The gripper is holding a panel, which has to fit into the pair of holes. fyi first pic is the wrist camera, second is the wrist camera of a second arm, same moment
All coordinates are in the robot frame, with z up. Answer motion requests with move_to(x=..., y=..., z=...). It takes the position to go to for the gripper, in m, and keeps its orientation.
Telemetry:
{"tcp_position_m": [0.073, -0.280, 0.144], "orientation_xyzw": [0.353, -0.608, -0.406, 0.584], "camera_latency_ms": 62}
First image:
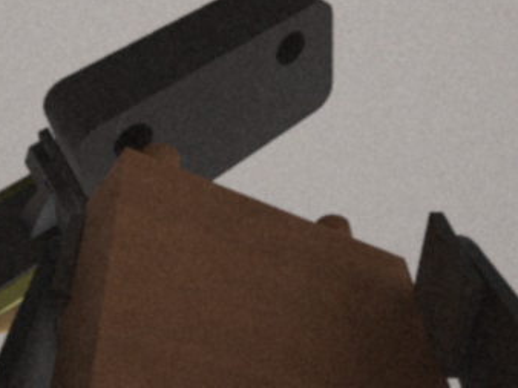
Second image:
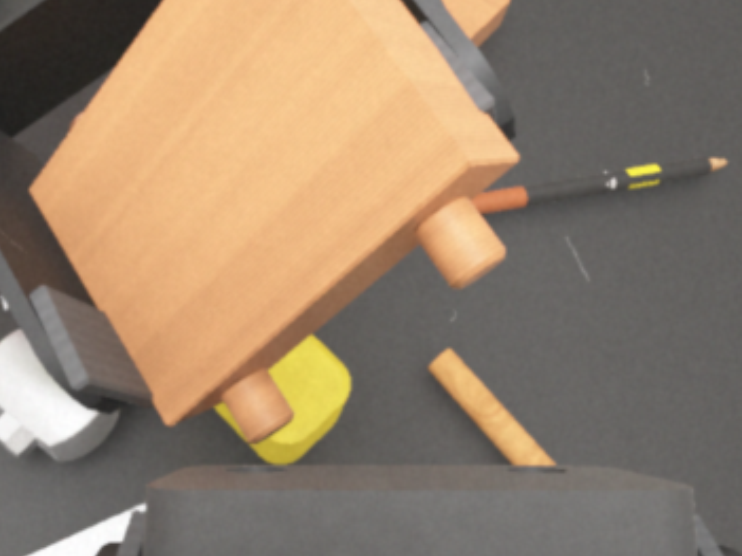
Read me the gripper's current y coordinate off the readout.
-0.280 m

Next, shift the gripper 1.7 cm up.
move_to(x=0.073, y=-0.280, z=0.161)
